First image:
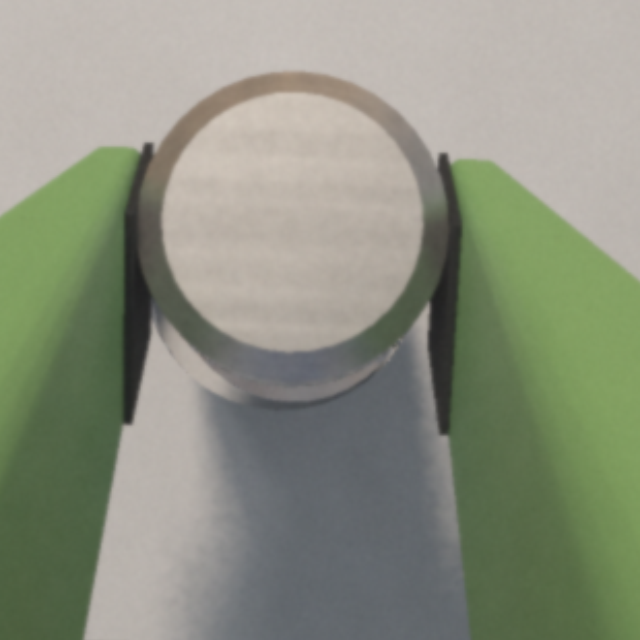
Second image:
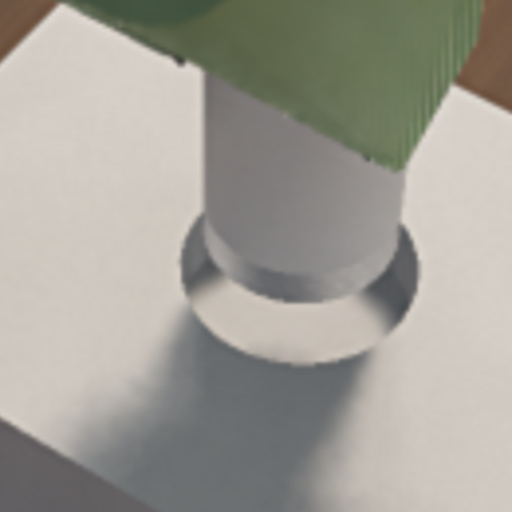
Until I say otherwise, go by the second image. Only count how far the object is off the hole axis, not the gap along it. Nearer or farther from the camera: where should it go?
farther
